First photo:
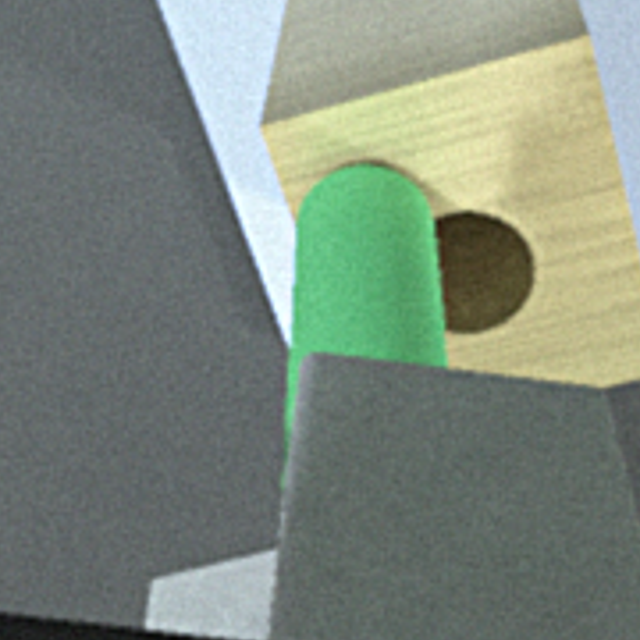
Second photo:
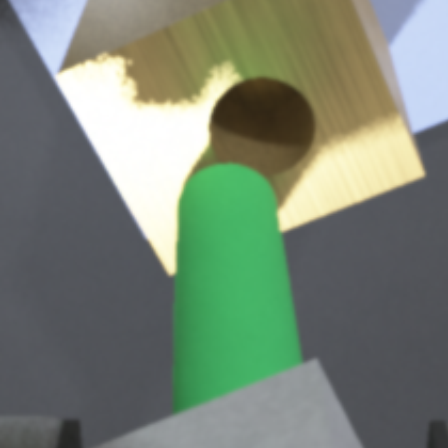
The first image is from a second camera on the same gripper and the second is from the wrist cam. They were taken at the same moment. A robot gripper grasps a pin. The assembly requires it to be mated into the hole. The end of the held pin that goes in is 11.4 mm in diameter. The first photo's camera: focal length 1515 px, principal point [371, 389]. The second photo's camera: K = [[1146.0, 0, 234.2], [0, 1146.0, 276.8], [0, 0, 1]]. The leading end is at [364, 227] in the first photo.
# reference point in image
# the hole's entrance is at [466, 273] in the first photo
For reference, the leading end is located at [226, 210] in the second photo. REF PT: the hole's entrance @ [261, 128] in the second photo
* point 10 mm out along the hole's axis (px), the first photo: [470, 331]
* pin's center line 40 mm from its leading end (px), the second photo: [241, 424]
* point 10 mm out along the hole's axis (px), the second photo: [261, 168]
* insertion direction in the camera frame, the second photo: [0.02, -0.52, 0.85]
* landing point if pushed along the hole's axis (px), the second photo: [227, 203]
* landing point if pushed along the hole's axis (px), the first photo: [364, 219]

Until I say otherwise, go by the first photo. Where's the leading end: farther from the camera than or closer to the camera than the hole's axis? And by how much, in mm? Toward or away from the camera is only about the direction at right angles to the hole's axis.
closer, 5.3 mm

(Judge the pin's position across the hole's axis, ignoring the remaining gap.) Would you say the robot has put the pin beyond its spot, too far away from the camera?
No

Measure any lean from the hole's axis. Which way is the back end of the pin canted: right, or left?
It's canted right.

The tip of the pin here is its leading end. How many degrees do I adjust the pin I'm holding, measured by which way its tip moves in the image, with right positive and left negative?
2°

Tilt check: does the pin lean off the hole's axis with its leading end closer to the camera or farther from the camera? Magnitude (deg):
closer, 3 deg

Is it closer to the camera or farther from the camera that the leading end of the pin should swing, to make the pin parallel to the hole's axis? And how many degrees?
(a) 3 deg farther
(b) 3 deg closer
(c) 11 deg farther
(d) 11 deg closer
a

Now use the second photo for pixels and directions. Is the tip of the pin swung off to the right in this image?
No.

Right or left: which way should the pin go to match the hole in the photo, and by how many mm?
Right, 3.6 mm
